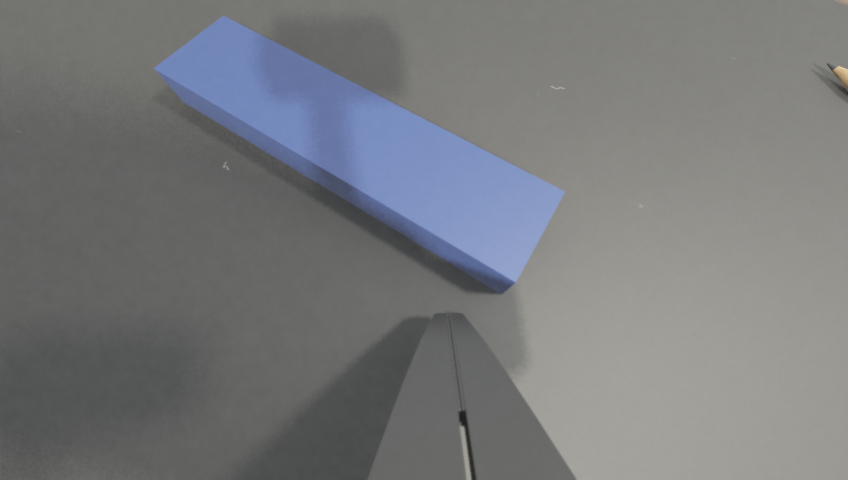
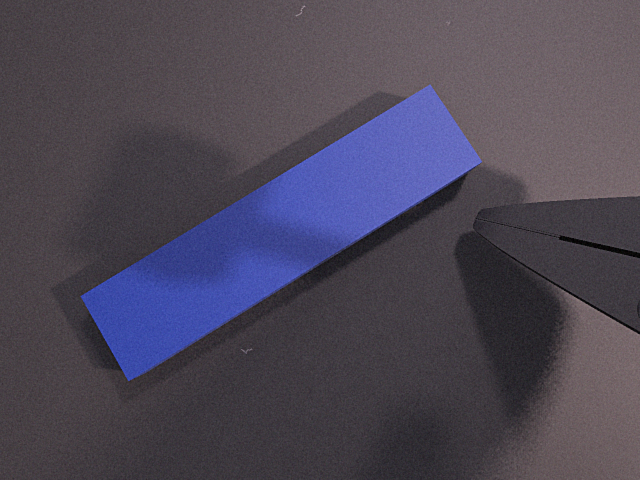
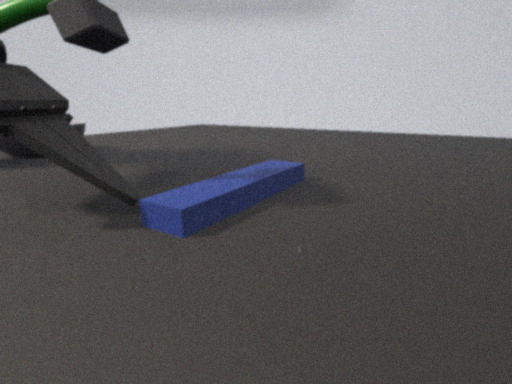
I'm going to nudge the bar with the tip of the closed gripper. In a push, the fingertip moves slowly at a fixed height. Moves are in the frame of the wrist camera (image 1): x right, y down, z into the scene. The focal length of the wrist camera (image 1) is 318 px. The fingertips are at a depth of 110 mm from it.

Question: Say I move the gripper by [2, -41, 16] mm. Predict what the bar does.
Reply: It slides, and turns counterclockwise by about 10° (seen from above).
